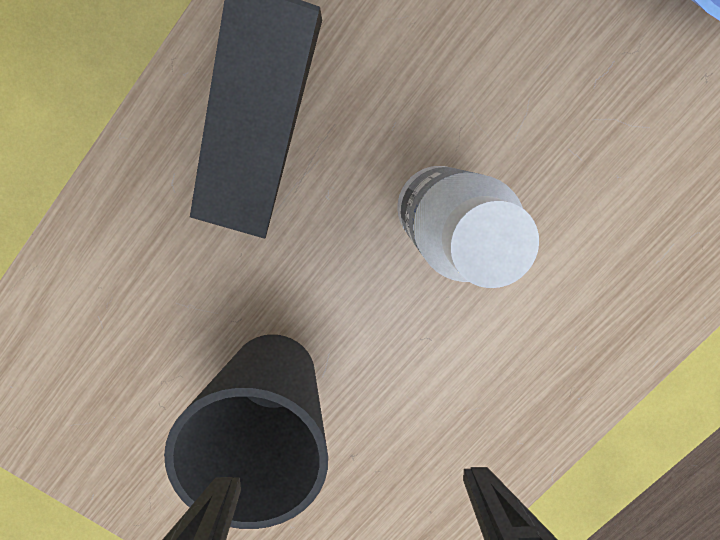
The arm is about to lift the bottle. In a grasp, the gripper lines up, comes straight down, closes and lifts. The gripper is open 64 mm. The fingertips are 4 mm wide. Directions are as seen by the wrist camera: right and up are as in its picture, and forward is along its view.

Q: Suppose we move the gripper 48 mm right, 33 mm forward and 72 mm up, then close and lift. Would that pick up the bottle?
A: Yes.

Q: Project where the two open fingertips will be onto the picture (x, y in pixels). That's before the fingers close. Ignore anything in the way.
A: (399, 239) and (577, 234)

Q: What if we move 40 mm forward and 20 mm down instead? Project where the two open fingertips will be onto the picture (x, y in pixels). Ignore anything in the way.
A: (267, 489) and (440, 481)

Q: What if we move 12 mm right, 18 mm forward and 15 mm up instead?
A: (291, 412) and (486, 405)

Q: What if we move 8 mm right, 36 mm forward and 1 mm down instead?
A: (286, 441) and (462, 434)

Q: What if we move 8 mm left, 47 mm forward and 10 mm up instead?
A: (249, 402) and (415, 396)

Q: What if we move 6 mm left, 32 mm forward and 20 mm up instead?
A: (247, 387) and (428, 381)

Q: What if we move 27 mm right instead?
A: (336, 482) and (557, 473)
